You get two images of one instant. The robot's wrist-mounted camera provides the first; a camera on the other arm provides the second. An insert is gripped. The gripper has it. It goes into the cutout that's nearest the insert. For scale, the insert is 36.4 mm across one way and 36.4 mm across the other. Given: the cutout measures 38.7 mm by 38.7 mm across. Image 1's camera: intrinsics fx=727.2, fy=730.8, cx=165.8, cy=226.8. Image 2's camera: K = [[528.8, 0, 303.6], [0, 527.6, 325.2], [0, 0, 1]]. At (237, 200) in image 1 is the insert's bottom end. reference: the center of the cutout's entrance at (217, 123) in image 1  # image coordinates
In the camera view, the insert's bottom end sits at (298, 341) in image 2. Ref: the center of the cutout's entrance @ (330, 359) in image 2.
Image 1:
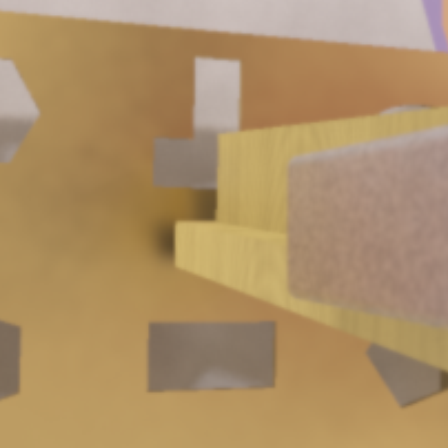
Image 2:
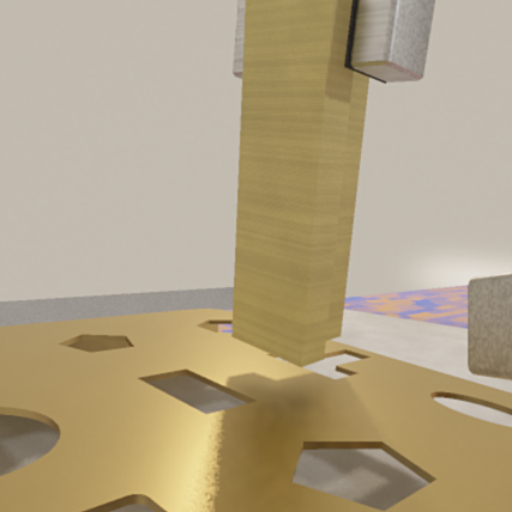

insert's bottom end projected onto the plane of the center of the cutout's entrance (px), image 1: (224, 201)
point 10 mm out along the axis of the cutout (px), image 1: (228, 118)
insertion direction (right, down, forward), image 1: [-0.24, 0.01, 0.97]
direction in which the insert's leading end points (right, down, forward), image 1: [-0.31, -0.07, 0.95]

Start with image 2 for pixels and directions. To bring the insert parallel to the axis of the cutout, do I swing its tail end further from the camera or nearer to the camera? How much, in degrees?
6° further
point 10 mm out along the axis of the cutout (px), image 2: (332, 336)
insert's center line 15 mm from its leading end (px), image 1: (260, 202)

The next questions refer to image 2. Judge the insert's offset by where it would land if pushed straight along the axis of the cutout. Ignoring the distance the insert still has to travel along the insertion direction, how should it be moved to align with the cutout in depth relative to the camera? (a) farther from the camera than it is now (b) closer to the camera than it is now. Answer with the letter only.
a

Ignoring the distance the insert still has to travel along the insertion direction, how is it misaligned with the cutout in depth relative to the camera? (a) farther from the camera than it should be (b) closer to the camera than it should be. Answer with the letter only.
b
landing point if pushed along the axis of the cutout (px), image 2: (296, 369)
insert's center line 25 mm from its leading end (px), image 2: (304, 278)
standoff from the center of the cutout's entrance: 11.4 mm
